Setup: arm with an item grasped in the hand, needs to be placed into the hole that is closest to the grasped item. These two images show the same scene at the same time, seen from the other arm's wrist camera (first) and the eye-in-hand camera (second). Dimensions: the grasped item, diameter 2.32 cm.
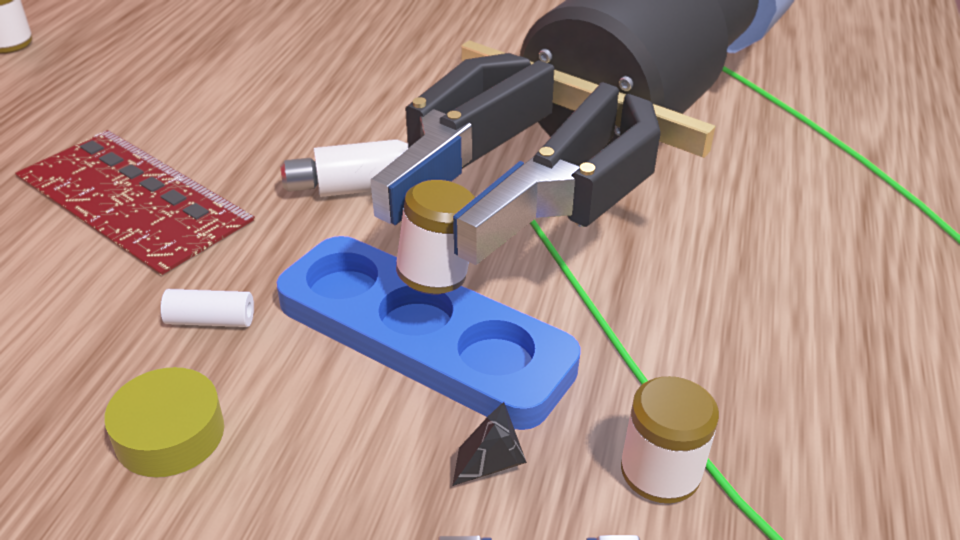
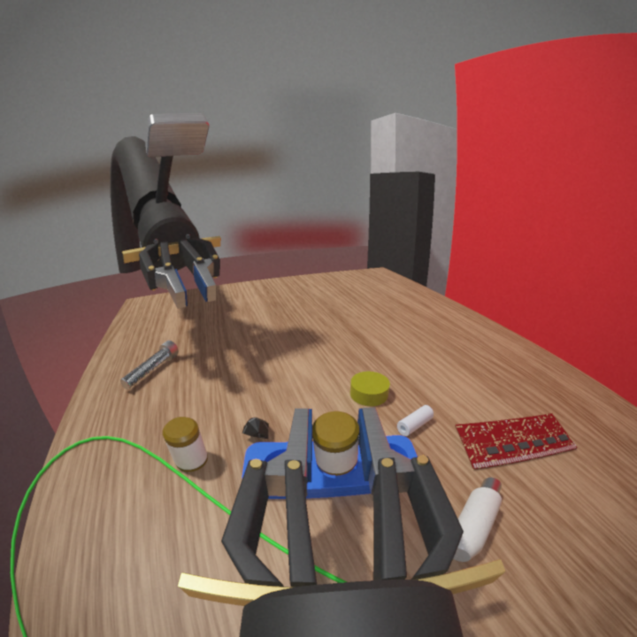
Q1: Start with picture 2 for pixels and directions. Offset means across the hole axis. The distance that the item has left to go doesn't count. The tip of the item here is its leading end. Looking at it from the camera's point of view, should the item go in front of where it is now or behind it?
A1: behind
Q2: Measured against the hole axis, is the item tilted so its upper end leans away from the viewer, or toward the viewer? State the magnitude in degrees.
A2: 9° toward
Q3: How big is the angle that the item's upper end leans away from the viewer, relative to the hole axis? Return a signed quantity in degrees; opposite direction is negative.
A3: -9
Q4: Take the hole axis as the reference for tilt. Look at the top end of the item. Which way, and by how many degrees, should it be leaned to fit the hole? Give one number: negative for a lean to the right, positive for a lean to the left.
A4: -3°
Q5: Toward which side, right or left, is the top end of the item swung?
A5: left
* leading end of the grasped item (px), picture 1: (430, 276)
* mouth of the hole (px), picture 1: (416, 309)
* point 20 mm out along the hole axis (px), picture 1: (414, 263)
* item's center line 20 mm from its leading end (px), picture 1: (438, 226)
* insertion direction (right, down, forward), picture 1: [-0.02, 0.76, 0.65]
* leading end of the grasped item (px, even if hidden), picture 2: (336, 459)
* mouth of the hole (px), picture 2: (337, 462)
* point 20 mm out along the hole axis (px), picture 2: (338, 439)
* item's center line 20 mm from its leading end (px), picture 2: (335, 439)
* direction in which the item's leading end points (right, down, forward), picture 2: [0.07, 0.84, 0.54]
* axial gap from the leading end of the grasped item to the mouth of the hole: 0.0104 m
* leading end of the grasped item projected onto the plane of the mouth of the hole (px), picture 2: (336, 470)
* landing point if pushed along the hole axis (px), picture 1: (430, 299)
